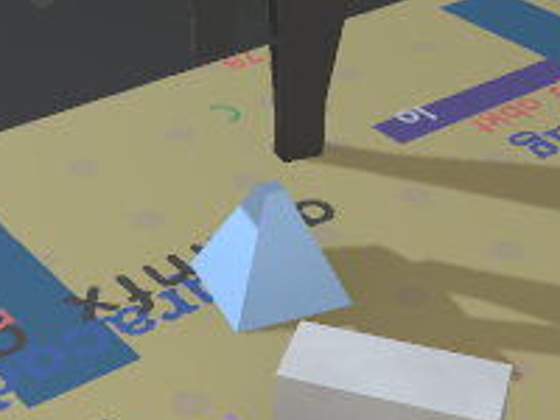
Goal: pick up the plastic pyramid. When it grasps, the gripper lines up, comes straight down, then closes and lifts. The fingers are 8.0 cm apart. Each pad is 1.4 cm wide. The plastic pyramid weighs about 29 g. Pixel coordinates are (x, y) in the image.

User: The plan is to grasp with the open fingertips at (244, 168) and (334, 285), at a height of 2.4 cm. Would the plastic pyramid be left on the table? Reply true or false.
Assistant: false
